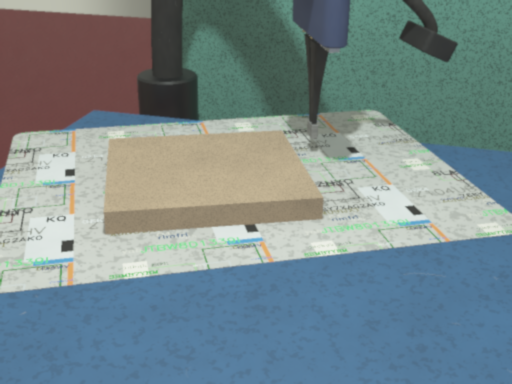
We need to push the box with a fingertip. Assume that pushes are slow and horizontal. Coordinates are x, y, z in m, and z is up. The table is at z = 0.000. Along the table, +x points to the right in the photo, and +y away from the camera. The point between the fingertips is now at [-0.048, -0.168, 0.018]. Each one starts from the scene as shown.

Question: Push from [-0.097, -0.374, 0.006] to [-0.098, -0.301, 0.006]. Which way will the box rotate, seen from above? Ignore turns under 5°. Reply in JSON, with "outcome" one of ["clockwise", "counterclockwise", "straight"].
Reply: {"outcome": "counterclockwise"}

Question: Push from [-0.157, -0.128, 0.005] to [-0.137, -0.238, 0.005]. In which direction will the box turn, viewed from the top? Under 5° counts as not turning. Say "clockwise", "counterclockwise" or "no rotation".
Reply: clockwise

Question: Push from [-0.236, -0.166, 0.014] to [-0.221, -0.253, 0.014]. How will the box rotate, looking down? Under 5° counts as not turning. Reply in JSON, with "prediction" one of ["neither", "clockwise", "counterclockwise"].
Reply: {"prediction": "counterclockwise"}

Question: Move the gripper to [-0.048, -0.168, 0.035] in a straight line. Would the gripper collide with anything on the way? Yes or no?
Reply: No

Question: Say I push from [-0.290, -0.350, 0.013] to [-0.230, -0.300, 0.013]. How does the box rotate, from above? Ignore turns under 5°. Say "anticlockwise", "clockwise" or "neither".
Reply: neither

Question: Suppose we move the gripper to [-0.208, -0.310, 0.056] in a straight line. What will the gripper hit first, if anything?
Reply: Nothing

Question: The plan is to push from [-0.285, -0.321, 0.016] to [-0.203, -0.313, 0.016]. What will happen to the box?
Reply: It slides, and turns counterclockwise by about 10° (seen from above).

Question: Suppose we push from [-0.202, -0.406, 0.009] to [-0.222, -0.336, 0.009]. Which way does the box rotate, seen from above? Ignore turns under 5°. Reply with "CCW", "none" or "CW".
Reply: CW

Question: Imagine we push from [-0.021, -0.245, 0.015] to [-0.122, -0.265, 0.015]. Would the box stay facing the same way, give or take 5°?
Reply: Yes

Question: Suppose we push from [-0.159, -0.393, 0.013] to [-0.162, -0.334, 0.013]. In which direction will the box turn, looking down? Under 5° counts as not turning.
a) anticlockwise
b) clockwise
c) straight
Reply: c

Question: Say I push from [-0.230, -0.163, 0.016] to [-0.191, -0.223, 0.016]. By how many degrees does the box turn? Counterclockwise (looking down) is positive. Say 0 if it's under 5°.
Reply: 0
